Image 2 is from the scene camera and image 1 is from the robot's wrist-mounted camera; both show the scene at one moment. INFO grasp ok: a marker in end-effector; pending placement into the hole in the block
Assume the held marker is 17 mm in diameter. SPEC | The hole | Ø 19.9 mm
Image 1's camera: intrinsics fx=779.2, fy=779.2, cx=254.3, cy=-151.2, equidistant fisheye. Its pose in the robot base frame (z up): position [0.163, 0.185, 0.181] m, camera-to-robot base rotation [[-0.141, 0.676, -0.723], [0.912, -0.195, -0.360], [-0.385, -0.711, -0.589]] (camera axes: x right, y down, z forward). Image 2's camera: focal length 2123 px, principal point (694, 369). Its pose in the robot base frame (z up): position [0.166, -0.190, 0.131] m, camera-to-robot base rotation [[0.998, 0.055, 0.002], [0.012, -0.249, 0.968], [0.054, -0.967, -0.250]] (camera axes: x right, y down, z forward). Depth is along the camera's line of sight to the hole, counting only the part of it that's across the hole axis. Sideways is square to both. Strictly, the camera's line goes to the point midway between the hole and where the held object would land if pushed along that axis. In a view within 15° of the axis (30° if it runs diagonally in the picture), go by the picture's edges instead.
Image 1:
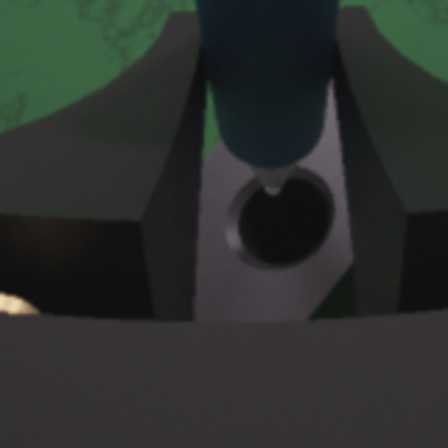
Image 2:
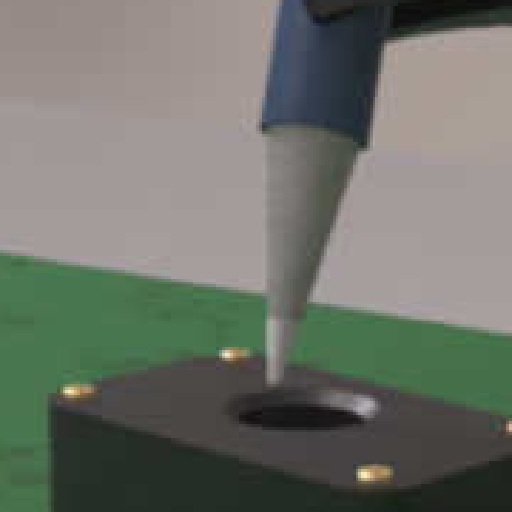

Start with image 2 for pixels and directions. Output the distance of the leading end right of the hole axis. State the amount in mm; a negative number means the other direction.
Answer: -4.2

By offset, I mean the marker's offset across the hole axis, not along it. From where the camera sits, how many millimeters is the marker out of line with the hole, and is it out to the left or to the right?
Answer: 4.2 mm, to the left

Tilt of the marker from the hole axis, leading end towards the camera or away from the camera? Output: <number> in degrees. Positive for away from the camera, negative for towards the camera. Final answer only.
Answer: -21

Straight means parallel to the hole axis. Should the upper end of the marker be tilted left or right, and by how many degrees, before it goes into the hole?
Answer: Left, 9 degrees

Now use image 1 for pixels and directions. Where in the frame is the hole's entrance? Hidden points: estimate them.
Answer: (279, 216)

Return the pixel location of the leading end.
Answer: (272, 191)

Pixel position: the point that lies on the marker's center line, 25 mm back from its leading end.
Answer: (271, 148)

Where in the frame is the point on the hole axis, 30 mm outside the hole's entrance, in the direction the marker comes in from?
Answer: (216, 154)

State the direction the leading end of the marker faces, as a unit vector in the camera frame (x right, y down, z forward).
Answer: [0.03, 0.68, 0.74]

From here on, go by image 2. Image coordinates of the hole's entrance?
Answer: (302, 409)

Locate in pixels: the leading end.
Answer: (274, 383)

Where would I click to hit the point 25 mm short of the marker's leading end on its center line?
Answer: (300, 224)

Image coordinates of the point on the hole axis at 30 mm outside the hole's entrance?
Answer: (303, 215)

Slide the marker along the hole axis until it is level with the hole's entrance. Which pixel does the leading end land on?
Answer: (274, 408)

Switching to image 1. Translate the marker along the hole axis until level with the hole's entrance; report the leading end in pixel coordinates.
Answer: (279, 198)

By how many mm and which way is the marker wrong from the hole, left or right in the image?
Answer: 2.8 mm right
